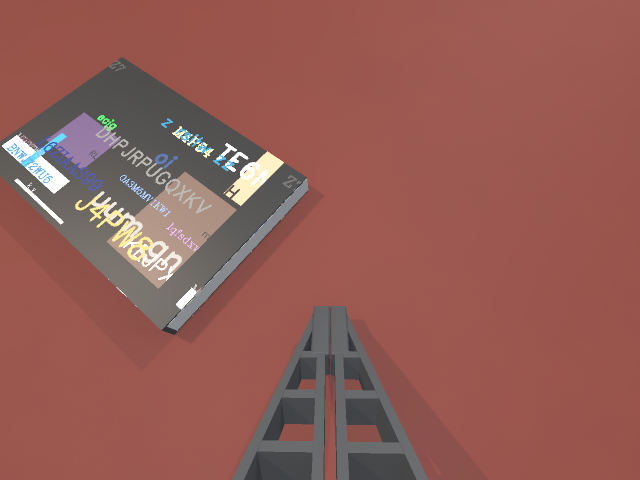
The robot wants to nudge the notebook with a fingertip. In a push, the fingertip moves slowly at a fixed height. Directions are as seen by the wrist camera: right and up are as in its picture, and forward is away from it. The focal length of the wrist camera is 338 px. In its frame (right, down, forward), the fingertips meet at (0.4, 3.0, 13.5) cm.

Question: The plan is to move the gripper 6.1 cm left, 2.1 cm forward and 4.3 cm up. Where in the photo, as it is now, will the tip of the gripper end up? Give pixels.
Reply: (195, 213)

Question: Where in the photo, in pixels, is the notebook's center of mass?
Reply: (143, 173)

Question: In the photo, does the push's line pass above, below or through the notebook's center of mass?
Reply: Through it

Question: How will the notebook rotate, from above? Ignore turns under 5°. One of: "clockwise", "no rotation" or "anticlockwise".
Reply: no rotation

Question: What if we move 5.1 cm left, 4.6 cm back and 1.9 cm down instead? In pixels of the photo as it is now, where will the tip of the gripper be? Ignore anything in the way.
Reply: (140, 427)
